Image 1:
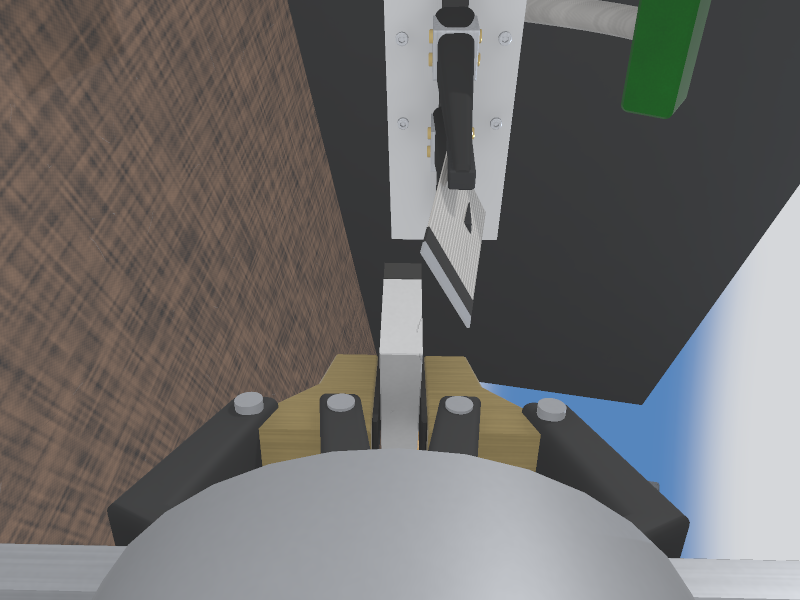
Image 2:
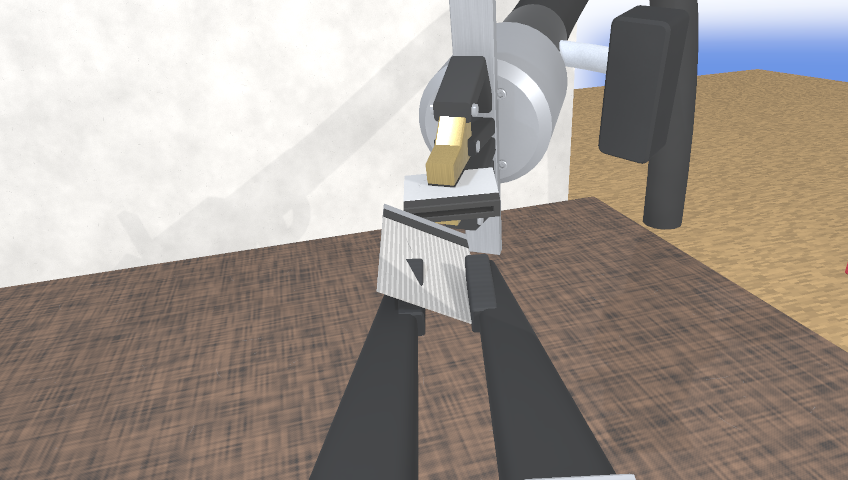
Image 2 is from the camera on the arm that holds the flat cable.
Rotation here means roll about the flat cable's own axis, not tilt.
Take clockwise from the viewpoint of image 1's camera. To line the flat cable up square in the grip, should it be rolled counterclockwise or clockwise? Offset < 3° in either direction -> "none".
clockwise
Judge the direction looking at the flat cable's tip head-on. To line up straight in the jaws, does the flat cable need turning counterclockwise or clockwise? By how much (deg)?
clockwise, 27.4°
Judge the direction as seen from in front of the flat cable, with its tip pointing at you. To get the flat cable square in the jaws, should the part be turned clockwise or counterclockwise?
clockwise
